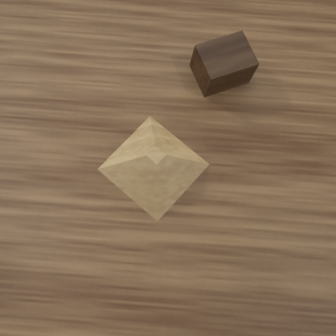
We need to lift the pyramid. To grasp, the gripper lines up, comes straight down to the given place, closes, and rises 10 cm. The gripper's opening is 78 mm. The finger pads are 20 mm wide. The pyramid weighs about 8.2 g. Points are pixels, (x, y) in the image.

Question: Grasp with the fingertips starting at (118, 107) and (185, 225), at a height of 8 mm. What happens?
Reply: It slips out of the fingers as they lift.
